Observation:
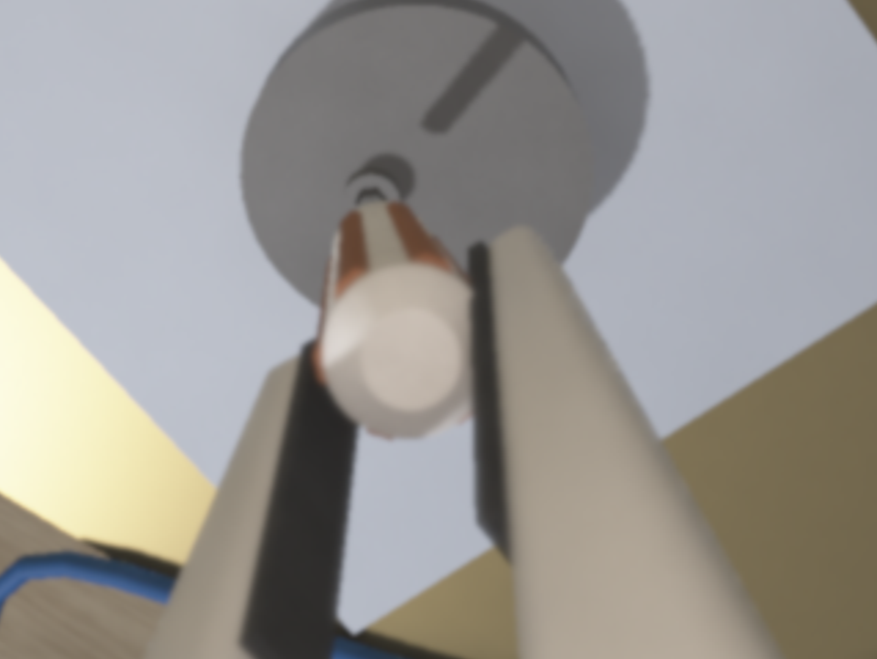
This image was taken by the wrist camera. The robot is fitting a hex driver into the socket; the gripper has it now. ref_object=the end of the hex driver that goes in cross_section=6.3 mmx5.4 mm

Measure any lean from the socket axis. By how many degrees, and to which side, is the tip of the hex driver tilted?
2° to the left
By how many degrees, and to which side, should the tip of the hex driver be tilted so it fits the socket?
2° to the right
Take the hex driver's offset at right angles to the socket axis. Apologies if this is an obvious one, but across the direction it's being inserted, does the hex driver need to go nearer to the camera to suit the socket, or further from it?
further
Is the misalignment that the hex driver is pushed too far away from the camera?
No
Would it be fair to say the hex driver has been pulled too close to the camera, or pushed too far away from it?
pulled
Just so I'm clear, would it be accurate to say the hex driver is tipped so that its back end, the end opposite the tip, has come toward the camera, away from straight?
Yes
